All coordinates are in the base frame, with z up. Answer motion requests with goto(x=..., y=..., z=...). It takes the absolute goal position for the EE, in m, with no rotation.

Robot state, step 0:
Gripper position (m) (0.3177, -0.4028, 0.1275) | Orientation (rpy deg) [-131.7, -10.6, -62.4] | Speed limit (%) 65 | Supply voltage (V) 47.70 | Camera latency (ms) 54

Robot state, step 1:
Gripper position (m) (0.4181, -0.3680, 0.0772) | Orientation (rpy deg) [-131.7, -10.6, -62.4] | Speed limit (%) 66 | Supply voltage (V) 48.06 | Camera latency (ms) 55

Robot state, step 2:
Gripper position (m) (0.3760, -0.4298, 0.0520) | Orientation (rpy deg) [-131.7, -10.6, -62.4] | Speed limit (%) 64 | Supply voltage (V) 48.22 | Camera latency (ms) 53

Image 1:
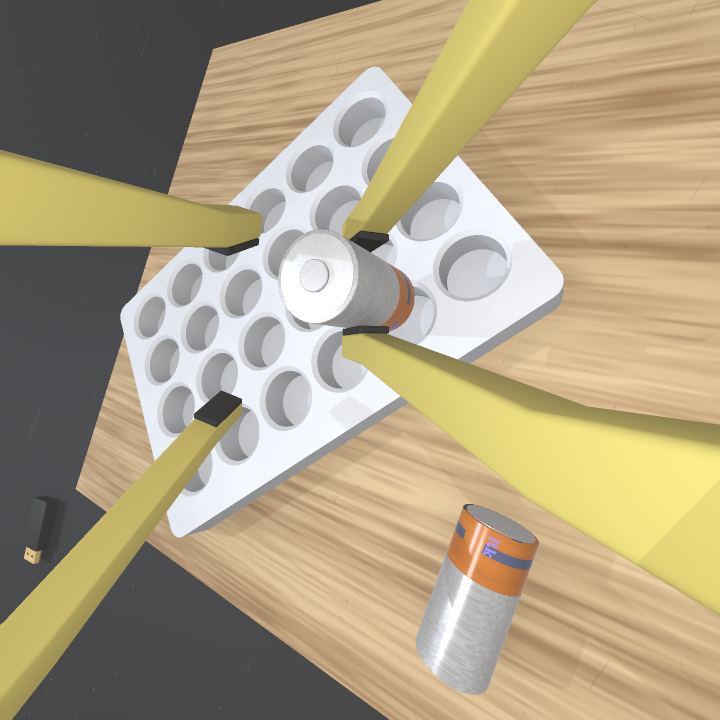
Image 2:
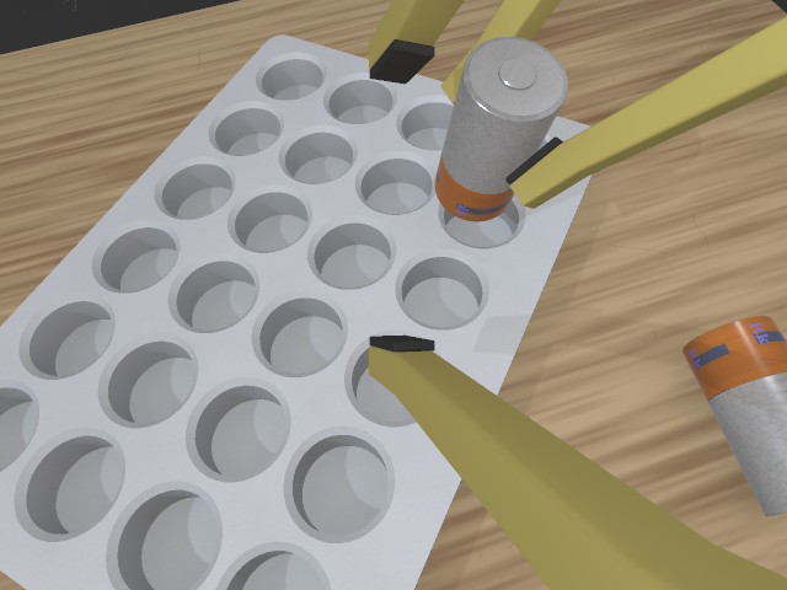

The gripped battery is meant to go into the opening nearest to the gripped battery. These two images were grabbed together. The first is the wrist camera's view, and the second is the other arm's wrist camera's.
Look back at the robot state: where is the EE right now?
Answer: (0.3760, -0.4298, 0.0520)
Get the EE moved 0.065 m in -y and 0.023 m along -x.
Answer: goto(x=0.3530, y=-0.4948, z=0.0520)
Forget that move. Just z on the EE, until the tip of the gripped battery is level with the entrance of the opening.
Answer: goto(x=0.3760, y=-0.4298, z=0.0394)
